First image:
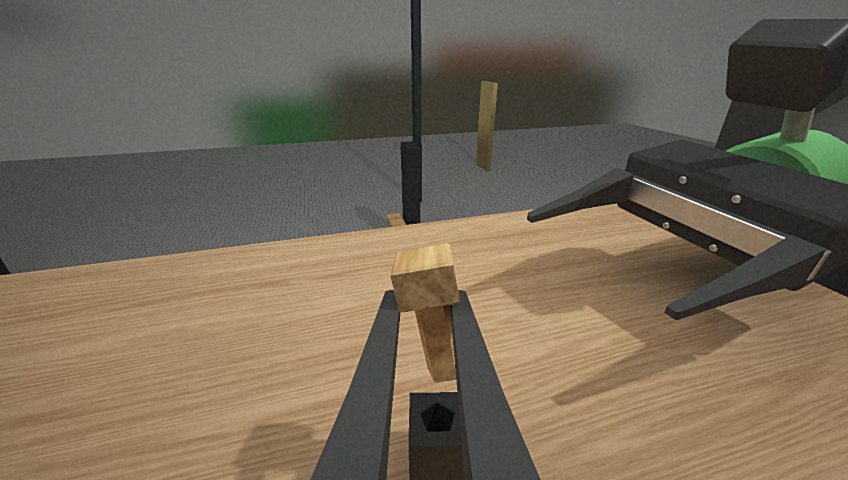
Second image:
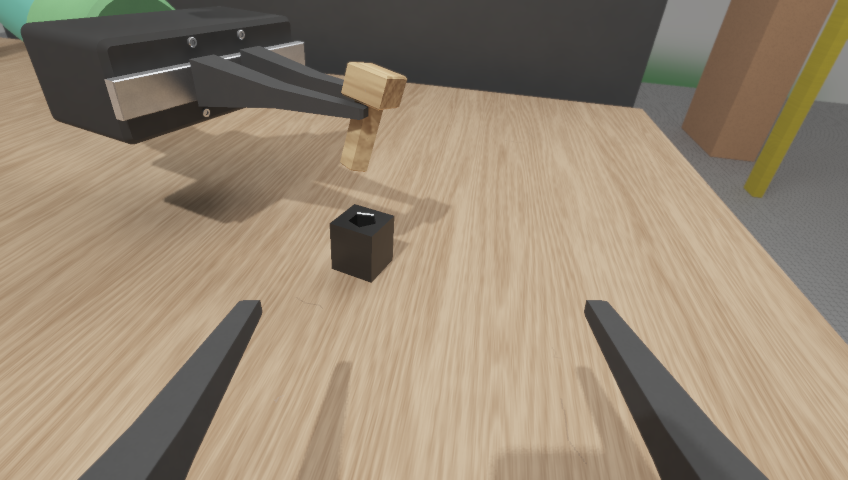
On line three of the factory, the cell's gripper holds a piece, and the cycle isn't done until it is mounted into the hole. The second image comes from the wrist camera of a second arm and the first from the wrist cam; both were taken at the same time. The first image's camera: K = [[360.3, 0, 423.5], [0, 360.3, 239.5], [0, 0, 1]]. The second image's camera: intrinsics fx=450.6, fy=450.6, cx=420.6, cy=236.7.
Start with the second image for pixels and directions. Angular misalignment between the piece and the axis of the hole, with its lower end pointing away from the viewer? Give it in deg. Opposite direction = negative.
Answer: -4

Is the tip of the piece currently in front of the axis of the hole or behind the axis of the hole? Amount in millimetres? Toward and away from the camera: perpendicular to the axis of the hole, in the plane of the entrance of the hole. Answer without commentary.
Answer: 0.4 mm in front

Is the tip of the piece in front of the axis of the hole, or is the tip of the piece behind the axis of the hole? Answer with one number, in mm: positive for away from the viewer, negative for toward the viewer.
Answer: -0.4

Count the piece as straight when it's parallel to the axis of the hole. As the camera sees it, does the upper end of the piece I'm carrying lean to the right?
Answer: Yes

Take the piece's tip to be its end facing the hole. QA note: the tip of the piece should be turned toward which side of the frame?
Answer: Right
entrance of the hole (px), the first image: (437, 417)
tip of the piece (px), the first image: (445, 372)
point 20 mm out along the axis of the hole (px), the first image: (438, 386)
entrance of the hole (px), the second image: (362, 219)
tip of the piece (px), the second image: (354, 166)
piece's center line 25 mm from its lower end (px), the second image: (365, 121)
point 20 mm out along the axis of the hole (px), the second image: (362, 187)
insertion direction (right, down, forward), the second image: [-0.07, 0.84, 0.54]
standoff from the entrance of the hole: 32.3 mm
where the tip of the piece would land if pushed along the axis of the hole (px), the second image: (354, 219)
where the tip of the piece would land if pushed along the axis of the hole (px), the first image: (443, 424)
